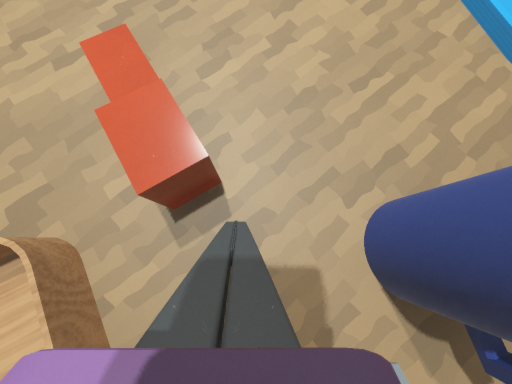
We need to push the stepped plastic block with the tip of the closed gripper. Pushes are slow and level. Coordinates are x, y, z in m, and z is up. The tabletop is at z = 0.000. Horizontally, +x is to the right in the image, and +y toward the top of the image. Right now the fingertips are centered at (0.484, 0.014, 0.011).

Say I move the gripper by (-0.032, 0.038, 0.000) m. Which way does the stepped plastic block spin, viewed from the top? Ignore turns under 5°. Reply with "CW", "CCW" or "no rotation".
no rotation

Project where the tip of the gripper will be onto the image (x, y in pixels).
(191, 171)

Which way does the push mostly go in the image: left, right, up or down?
up

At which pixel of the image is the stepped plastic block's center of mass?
(154, 125)

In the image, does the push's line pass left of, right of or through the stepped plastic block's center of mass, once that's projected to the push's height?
Through it
